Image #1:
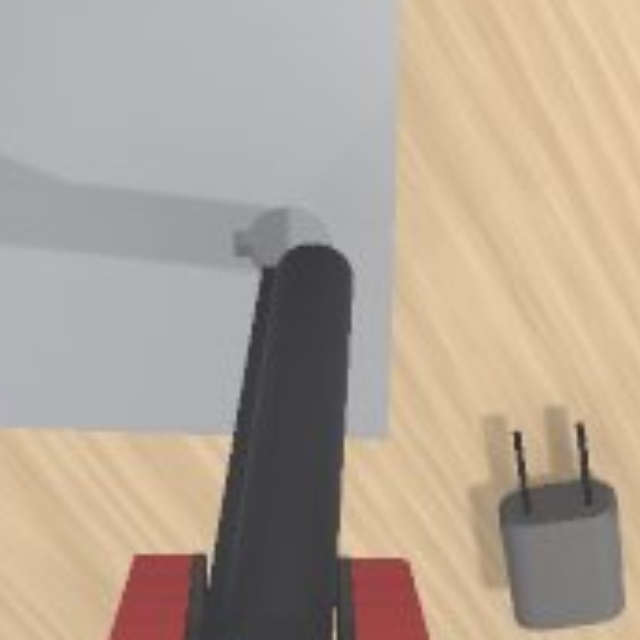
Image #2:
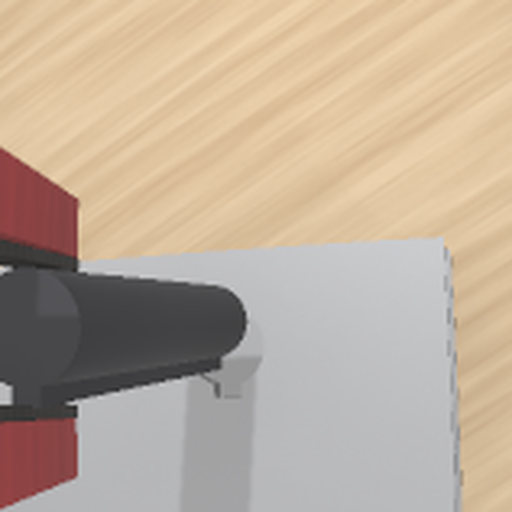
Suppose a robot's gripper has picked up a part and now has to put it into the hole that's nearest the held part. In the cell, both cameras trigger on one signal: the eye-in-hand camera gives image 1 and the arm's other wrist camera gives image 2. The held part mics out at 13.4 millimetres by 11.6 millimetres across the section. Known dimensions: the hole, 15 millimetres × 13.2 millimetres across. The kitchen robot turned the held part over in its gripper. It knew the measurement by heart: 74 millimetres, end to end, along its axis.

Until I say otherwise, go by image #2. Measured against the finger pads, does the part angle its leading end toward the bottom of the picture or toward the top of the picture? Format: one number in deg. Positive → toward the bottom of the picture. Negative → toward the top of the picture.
-4
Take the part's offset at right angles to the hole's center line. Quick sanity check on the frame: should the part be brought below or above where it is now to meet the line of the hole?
Below
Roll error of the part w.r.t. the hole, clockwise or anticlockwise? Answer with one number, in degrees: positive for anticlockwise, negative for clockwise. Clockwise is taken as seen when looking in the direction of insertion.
-2
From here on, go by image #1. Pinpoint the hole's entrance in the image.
[289, 245]
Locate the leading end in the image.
[314, 277]
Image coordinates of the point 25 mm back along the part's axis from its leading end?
[303, 376]
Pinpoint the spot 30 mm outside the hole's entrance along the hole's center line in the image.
[273, 355]
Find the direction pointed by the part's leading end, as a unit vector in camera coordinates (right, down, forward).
[0.05, -0.55, 0.84]
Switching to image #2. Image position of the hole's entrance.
[225, 346]
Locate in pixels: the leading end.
[211, 321]
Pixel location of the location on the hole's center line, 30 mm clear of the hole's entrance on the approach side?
[176, 353]
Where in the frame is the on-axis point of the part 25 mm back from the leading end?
[167, 323]
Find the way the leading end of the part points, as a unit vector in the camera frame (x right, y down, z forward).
[0.18, -0.07, 0.98]
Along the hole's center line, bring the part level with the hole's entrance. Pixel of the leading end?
[225, 321]
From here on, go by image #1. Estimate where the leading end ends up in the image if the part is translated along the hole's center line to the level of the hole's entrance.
[317, 246]
